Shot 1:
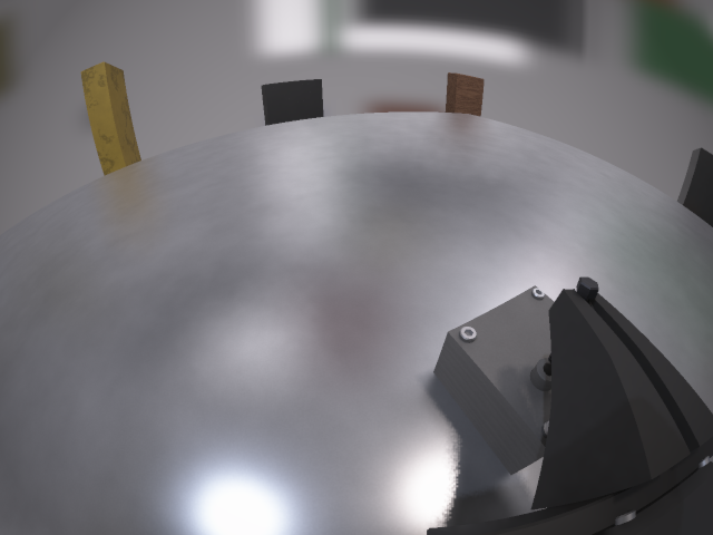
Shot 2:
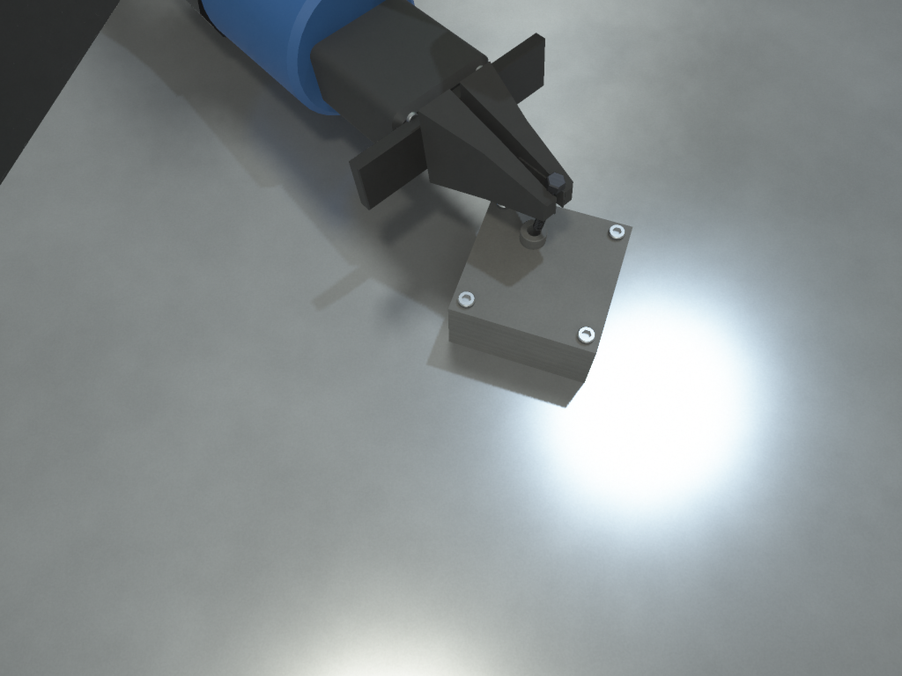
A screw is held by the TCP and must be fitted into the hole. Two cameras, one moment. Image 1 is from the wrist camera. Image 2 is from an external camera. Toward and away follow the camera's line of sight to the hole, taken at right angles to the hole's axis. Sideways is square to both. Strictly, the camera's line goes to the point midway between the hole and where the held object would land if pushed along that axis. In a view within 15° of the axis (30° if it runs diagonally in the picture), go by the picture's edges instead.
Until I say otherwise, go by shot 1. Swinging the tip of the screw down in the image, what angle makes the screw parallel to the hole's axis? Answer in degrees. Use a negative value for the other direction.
-7
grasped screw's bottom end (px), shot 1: (552, 360)
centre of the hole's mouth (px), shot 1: (549, 369)
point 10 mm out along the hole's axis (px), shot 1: (563, 351)
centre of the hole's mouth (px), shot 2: (534, 230)
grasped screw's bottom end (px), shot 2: (537, 226)
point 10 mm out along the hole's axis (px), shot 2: (536, 214)
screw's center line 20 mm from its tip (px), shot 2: (549, 197)
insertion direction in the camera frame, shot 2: [0.01, 0.44, 0.90]
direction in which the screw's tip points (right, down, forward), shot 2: [-0.10, 0.38, 0.92]
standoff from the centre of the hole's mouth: 3.4 mm
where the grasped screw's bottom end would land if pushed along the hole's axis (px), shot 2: (536, 231)
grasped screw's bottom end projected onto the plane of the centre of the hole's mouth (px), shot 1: (548, 366)
